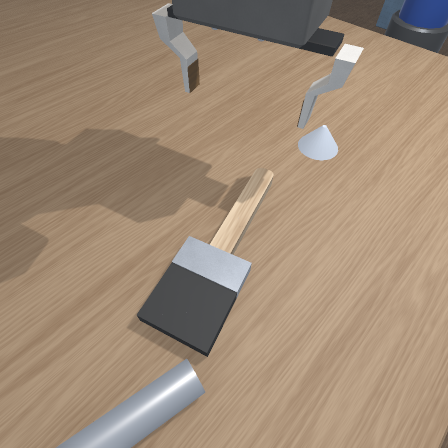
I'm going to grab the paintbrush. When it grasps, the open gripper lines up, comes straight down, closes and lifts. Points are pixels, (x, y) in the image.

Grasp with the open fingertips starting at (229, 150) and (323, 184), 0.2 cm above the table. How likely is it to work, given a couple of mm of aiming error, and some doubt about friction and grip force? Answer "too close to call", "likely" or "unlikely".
unlikely
